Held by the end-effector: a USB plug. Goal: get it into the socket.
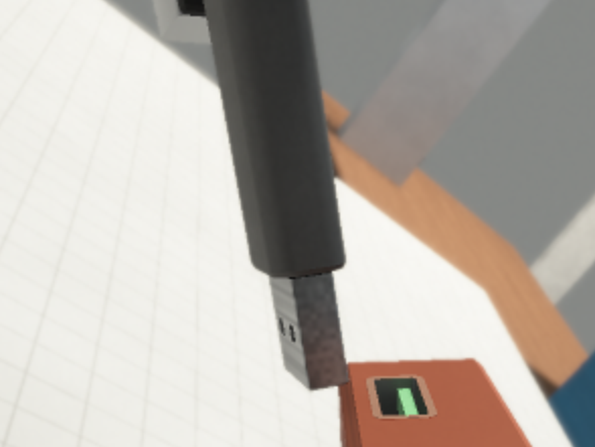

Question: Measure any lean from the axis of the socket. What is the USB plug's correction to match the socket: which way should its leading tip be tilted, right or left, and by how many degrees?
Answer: Left, 6 degrees
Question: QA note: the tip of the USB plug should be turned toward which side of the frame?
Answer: Left
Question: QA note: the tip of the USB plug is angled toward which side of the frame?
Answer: Right
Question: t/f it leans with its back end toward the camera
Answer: false
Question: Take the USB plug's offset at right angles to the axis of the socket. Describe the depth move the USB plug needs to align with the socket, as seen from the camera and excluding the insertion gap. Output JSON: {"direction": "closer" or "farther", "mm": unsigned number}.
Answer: {"direction": "closer", "mm": 4.8}
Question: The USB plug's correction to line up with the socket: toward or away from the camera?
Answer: Toward
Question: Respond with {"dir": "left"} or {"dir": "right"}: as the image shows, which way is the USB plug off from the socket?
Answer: {"dir": "left"}
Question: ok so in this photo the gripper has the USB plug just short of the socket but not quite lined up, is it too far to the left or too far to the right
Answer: too far to the left
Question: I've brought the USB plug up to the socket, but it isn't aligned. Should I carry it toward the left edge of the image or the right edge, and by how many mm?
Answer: The right edge, 9.0 mm
